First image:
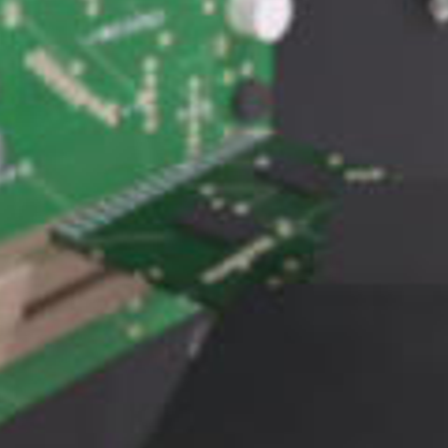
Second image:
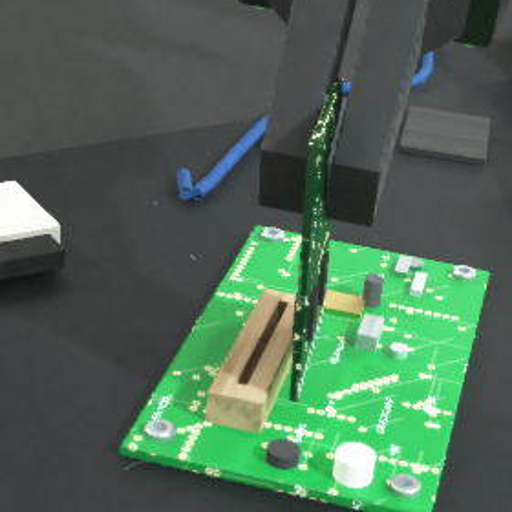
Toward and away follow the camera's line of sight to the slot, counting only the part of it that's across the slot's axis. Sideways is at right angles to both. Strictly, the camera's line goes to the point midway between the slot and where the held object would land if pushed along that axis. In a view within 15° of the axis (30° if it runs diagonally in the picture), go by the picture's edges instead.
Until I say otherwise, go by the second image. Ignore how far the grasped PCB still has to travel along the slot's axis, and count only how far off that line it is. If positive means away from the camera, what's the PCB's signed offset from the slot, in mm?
-4.7 mm
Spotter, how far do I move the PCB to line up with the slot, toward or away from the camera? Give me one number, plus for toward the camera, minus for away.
-4.7 mm
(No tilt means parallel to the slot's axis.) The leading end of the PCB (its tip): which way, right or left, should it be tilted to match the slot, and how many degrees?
Left, 2°
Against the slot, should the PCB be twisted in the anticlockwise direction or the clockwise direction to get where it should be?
clockwise
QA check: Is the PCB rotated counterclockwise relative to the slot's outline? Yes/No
Yes
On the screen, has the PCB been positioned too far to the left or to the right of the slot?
It has been positioned too far to the right.
